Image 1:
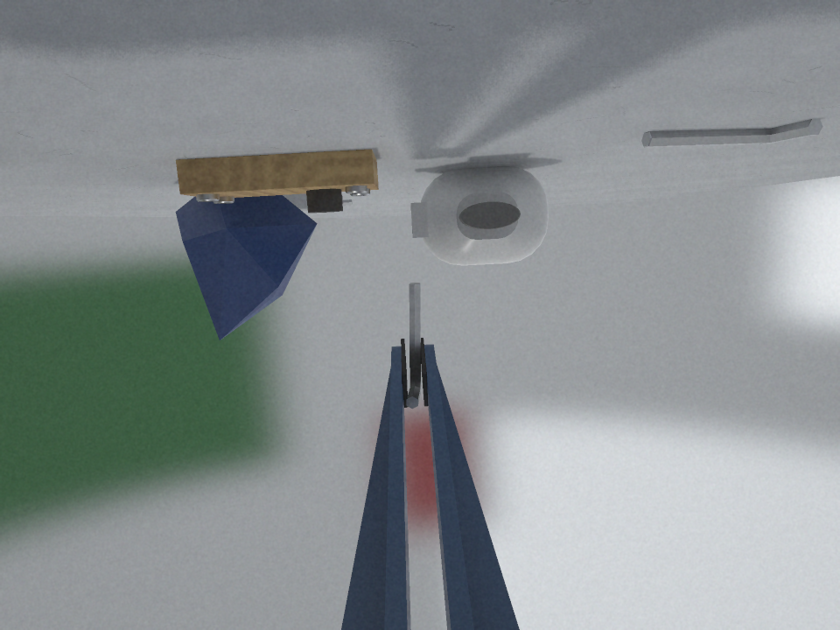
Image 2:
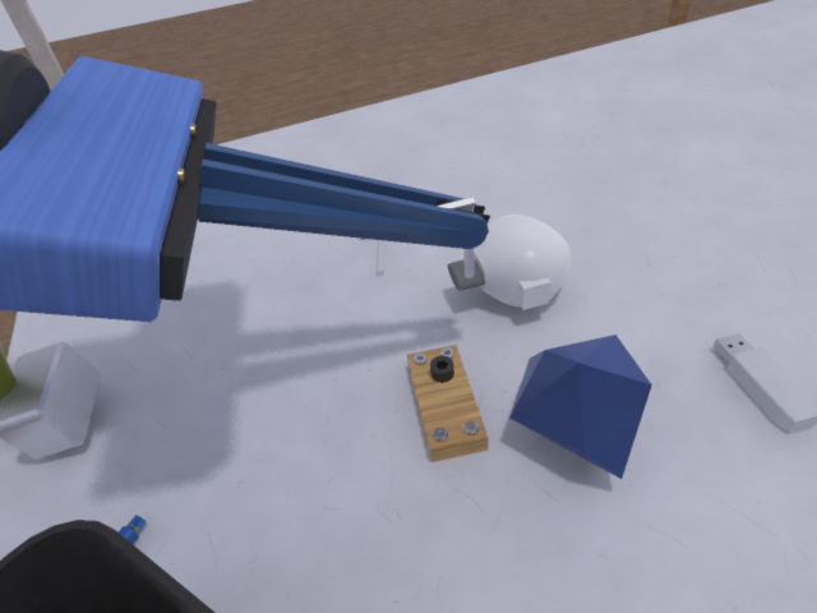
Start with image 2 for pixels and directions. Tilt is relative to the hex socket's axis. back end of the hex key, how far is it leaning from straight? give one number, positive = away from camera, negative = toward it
-3°
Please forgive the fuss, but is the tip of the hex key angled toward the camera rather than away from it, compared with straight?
No
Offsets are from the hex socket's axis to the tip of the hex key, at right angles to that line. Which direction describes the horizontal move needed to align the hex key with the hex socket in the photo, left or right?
Left
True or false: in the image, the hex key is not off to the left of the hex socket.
True
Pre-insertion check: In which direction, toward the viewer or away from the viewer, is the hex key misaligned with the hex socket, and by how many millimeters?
Away from the viewer, 29 mm
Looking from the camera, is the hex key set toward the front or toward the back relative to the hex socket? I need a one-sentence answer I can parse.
It is set toward the back.
